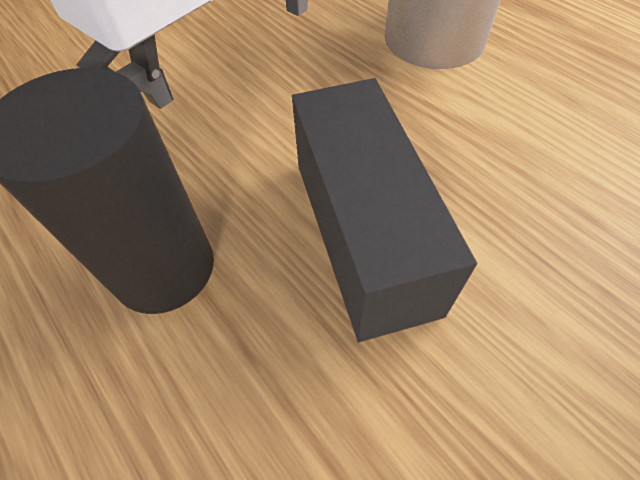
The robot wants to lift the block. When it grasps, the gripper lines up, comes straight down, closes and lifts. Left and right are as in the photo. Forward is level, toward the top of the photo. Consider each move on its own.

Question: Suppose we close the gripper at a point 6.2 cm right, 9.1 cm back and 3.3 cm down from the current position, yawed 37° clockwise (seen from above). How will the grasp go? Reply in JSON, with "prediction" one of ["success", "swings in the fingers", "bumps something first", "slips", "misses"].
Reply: {"prediction": "bumps something first"}

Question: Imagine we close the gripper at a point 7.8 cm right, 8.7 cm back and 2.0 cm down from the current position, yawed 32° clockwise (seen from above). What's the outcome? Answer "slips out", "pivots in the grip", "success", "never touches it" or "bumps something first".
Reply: success

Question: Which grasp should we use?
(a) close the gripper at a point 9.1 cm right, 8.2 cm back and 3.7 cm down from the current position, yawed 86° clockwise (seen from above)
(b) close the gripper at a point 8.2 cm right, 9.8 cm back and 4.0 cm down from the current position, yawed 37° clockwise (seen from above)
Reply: (b)

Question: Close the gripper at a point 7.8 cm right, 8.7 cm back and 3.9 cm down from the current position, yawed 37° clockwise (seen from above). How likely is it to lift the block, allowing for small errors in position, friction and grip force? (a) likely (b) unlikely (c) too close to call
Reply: a

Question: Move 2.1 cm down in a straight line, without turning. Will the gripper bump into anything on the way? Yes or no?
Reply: No

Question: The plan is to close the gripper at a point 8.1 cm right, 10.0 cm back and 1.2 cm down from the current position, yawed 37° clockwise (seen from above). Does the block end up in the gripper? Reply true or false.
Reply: true
